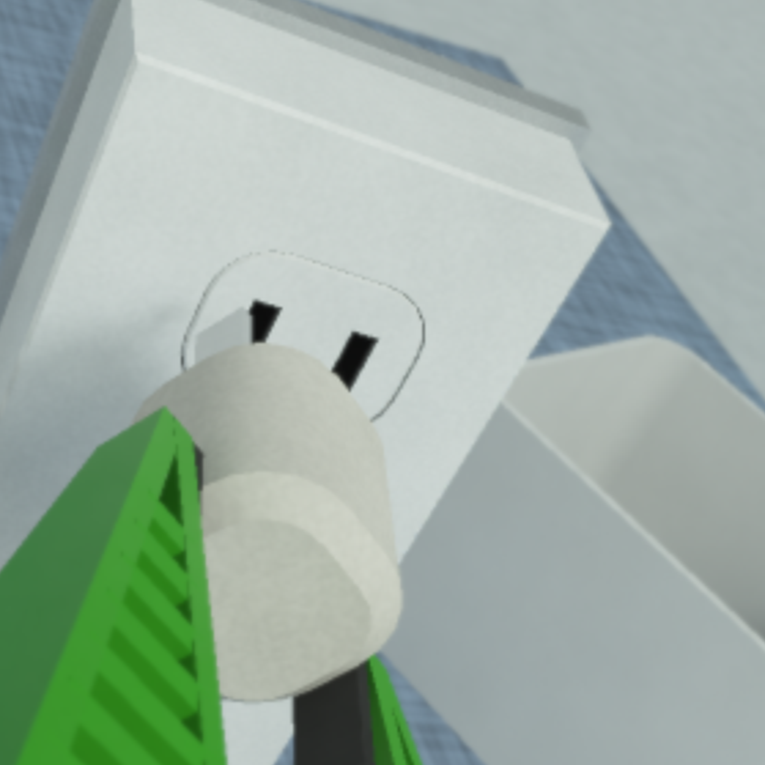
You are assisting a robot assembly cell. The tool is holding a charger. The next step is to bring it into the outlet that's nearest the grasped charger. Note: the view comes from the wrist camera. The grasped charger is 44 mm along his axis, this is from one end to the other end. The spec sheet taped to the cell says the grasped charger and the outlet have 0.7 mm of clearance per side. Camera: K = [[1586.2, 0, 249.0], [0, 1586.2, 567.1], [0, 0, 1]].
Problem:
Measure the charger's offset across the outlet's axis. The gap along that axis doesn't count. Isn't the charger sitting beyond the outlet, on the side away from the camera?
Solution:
No
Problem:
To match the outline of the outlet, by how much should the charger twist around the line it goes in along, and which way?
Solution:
Anticlockwise, 33°.
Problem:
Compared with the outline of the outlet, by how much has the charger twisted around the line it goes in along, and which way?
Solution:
Clockwise, 33°.
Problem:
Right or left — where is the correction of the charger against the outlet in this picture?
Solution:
Right
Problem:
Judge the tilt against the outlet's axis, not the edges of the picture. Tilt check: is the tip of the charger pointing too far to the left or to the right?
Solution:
right
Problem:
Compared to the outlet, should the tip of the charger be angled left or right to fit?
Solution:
Left.
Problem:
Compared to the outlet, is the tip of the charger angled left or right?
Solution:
Right.
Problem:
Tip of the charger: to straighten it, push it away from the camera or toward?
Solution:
Toward
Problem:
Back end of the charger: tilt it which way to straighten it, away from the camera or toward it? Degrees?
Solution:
Away from the camera, 6°
